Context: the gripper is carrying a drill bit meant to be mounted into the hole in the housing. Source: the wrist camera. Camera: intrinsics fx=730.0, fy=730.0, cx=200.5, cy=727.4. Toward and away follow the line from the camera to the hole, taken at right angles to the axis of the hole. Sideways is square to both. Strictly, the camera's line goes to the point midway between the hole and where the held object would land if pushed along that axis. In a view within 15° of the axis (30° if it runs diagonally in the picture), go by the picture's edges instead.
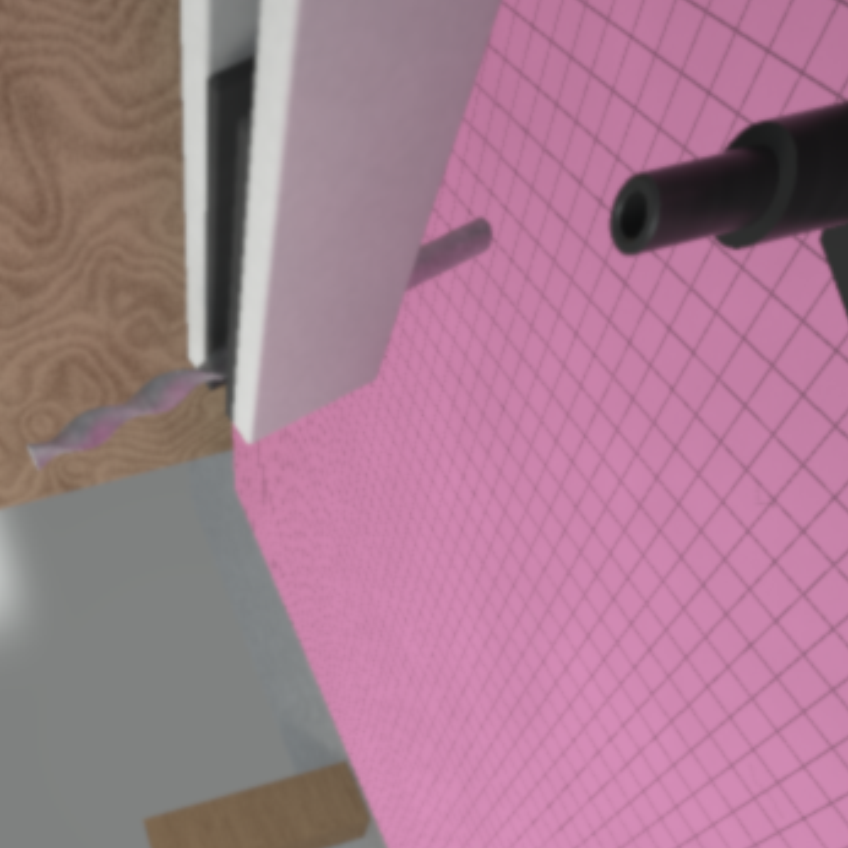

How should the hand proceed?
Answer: Tilt the drill bit's back end 10° up in the image and 10° farther from the camera, pivoting on its leading end. Move the drill bit 1.7 mm down in the image and 1.9 mm farther from the camera. Then push it straight in.

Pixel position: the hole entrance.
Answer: (630, 216)

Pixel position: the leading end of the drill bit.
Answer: (483, 233)

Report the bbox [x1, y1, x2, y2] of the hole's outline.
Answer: [616, 192, 645, 240]

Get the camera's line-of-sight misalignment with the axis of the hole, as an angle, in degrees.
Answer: 53°

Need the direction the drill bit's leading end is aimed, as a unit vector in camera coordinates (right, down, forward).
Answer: [0.86, -0.49, 0.12]

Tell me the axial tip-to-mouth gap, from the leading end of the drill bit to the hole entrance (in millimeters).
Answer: 18.2 mm

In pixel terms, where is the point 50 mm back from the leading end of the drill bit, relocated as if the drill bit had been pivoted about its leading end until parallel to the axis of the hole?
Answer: (16, 346)

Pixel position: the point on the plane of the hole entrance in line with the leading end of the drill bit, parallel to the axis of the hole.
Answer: (644, 194)

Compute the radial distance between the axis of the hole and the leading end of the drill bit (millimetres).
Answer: 2.5 mm

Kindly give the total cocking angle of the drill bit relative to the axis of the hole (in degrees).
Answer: 14°
